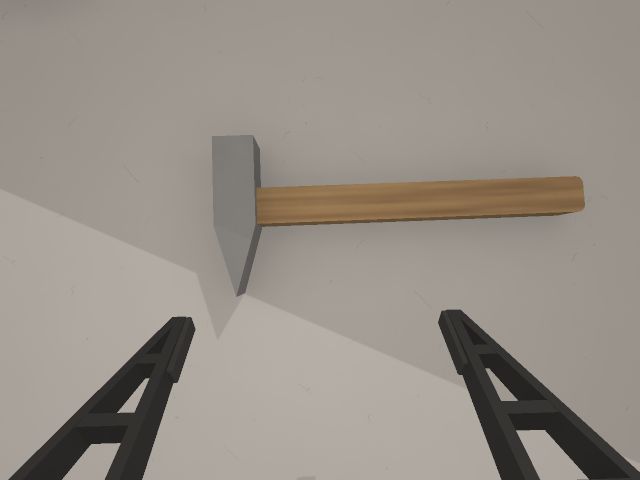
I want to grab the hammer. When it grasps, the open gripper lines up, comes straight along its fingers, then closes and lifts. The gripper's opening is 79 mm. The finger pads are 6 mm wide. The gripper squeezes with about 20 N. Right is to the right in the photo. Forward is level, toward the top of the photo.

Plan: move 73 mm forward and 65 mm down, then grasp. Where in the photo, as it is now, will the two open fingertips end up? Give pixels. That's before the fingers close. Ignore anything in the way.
(241, 159) and (390, 156)

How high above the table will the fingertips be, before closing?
6 mm

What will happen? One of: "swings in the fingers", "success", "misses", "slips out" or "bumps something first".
bumps something first
